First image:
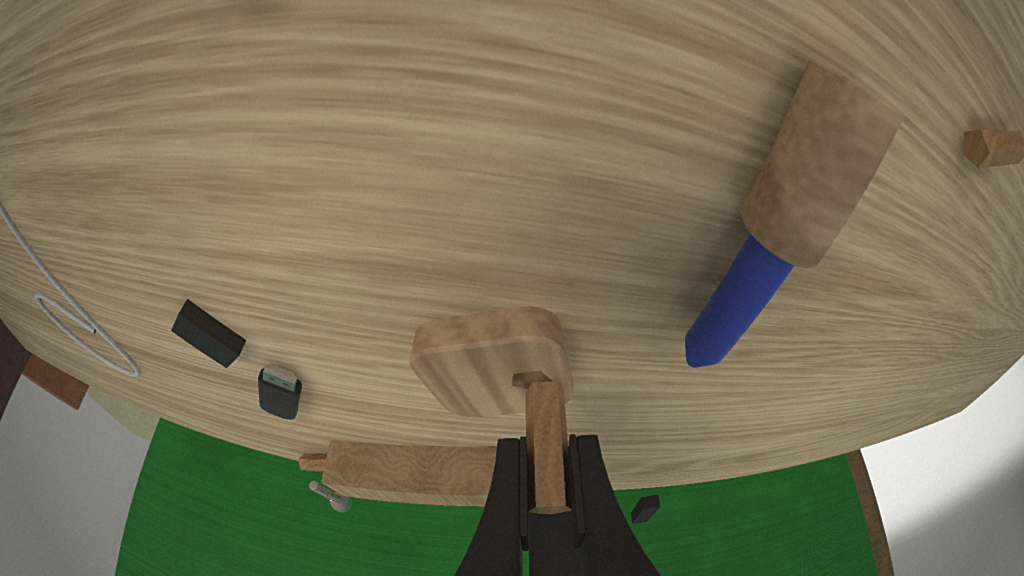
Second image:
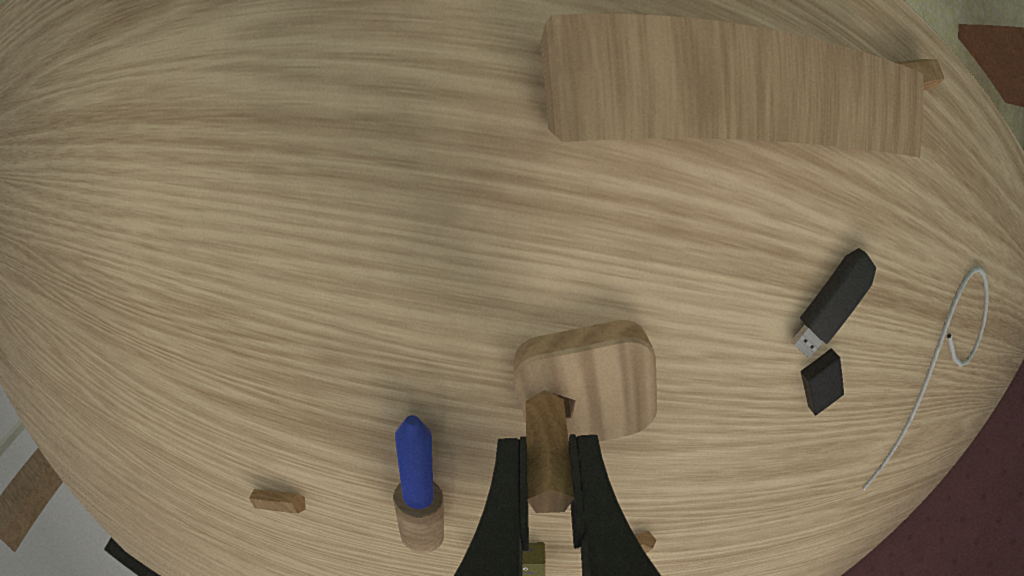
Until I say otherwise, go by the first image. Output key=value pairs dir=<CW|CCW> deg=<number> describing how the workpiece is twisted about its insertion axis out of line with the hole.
dir=CW deg=11
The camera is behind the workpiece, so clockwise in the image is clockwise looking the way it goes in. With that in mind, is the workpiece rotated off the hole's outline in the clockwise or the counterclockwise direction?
It's rotated off in the clockwise direction.
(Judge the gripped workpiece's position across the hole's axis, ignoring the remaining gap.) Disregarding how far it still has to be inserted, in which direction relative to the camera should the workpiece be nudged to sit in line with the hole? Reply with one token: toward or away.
toward
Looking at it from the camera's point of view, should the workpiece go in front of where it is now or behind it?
front
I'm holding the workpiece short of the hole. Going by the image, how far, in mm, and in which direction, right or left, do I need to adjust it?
4.2 mm, left
